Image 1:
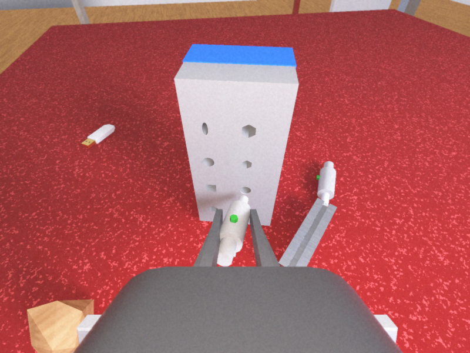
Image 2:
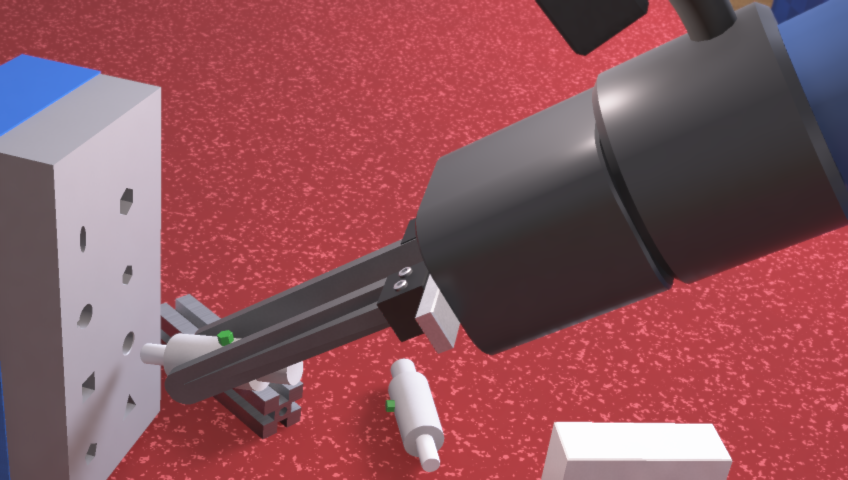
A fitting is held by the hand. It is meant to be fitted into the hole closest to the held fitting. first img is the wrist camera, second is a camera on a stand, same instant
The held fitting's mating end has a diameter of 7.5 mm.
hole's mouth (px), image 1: (245, 190)
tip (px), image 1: (243, 198)
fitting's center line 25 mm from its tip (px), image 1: (237, 218)
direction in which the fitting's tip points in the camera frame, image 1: [0.22, -0.49, 0.84]
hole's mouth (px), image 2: (128, 343)
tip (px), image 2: (146, 353)
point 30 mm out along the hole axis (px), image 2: (203, 363)
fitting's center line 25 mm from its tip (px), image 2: (202, 359)
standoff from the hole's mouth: 7.6 mm
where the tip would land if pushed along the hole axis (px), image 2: (127, 348)
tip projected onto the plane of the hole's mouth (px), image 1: (244, 191)
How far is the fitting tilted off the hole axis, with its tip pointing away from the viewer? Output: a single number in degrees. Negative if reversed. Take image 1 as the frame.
16
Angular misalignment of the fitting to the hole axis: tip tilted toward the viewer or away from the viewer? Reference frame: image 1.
away
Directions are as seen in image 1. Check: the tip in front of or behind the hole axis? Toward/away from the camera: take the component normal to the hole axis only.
behind
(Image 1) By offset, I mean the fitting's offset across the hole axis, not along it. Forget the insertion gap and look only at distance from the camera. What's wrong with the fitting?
Too far from the camera.
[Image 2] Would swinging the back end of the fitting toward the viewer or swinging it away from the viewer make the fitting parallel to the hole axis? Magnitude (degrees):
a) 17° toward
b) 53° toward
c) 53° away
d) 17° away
d
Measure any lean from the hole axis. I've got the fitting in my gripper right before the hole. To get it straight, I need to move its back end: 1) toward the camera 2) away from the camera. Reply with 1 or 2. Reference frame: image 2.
2
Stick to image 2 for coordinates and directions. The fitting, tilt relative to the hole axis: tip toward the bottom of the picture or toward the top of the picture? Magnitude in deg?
down, 7°
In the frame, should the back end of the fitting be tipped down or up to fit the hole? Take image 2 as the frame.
down
